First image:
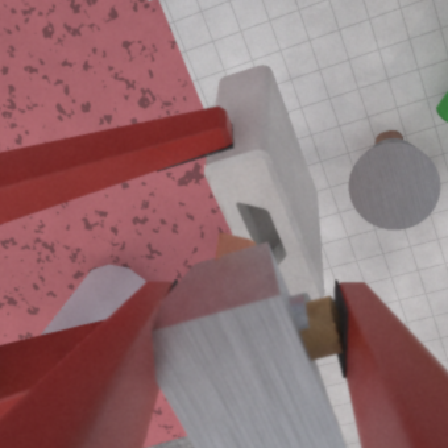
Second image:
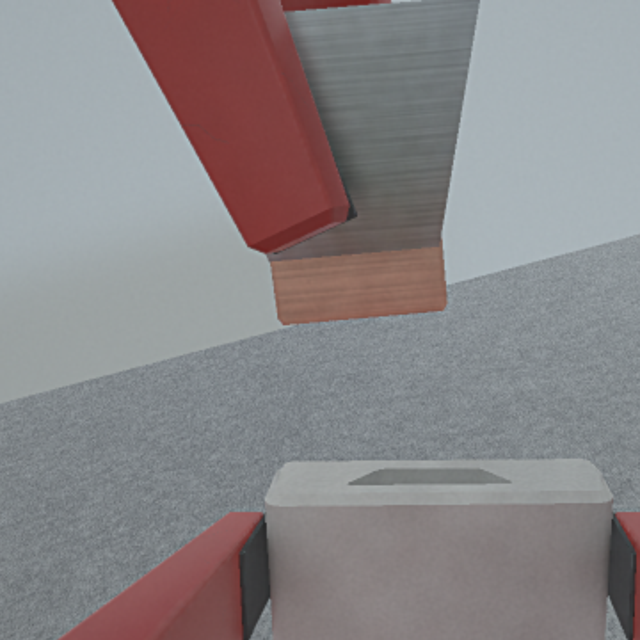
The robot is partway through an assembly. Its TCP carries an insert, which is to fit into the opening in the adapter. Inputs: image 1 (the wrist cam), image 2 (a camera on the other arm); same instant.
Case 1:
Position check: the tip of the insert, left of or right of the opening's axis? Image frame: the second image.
Left
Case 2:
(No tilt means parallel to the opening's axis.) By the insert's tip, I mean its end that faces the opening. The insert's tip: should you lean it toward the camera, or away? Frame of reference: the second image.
away
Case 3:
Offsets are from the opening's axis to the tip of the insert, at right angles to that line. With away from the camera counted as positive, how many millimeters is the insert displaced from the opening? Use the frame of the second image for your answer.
1.0 mm
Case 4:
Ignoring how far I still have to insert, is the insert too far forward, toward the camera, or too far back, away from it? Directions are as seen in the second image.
It's too far back.
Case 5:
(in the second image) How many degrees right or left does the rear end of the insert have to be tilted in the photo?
5° right.
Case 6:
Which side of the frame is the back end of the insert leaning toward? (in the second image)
Left
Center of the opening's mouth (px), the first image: (264, 236)
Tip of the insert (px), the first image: (252, 270)
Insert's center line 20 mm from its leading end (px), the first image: (249, 325)
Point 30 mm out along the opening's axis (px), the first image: (262, 313)
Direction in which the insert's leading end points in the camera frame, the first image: [-0.01, -0.51, 0.86]
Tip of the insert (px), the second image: (364, 314)
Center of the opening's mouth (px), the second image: (429, 476)
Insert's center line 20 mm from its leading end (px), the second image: (349, 178)
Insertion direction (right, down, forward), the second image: [0.00, 0.96, 0.29]
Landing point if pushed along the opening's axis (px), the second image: (368, 475)
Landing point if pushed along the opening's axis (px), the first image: (255, 207)
